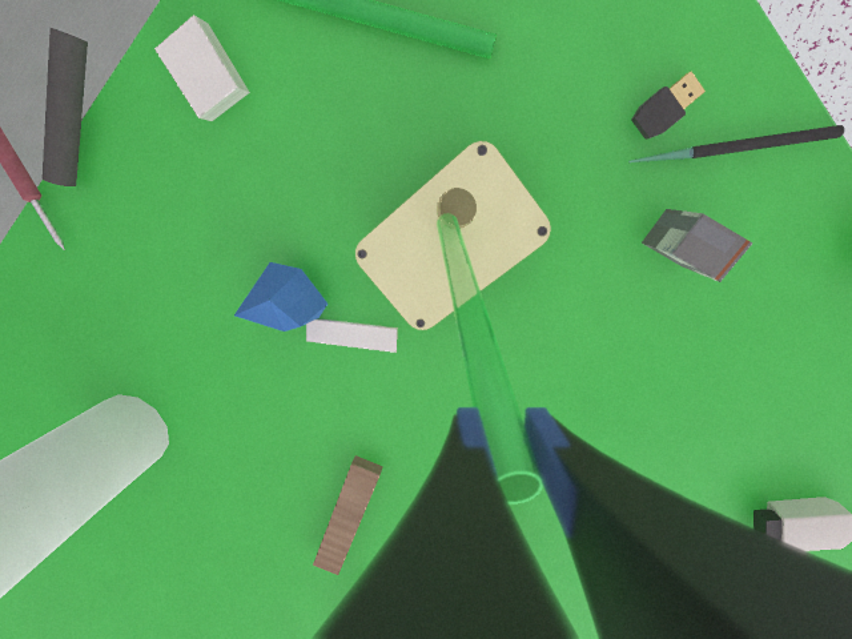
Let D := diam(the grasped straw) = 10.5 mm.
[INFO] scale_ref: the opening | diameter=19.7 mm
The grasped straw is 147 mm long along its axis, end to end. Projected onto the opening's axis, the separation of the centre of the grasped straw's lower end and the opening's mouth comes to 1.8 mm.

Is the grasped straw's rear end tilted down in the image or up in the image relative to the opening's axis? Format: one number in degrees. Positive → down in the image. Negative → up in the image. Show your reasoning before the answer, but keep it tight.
Tip at (447, 223)
50 mm back along its center line: (459, 269)
If it were straight, that would be at (437, 235)
The difference has a component of 34.4 px down in the image
At about 2.59 px/mm, that's 34.4 / 2.59 = 13.3 mm
Its rear end leans asin(13.3 / 50) = 15° that way, so its tip points up in the image
Answer: 15

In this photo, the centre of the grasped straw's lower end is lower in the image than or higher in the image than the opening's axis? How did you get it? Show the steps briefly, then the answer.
Tip at (447, 223), opening at (456, 208)
Gap along the axis ≈ 1.8 mm
Pushed straight in, it lands at (447, 223)
Its miss has a component of 14.7 px down in the image
Scale that way ≈ 2.08 px/mm
Offset = 14.7 / 2.08 = 7.1 mm
Answer: lower

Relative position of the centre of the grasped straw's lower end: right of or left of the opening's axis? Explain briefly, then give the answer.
Tip at (447, 223), opening at (456, 208)
Gap along the axis ≈ 1.8 mm
Pushed straight in, it lands at (447, 223)
Its miss has a component of 8.8 px left
Scale that way ≈ 2.02 px/mm
Offset = 8.8 / 2.02 = 4.4 mm
Answer: left

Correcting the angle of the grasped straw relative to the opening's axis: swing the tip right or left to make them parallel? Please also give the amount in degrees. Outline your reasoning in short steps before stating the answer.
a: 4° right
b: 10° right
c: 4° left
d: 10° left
Tip at (447, 223)
50 mm back along its center line: (459, 269)
If it were straight, that would be at (437, 235)
The difference has a component of 22.1 px right
At about 2.58 px/mm, that's 22.1 / 2.58 = 8.6 mm
Its rear end leans asin(8.6 / 50) = 10° that way, so its tip points left
Answer: b

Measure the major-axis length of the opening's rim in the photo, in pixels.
41 px

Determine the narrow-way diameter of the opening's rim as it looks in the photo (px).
40 px

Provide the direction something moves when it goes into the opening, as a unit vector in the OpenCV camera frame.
[0.13, -0.31, 0.94]

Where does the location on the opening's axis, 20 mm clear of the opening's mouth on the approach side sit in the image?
(454, 211)

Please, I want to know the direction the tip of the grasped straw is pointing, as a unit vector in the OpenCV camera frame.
[-0.05, -0.55, 0.83]

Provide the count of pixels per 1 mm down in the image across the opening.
2.1

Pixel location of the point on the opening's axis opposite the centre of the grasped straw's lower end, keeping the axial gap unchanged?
(456, 208)
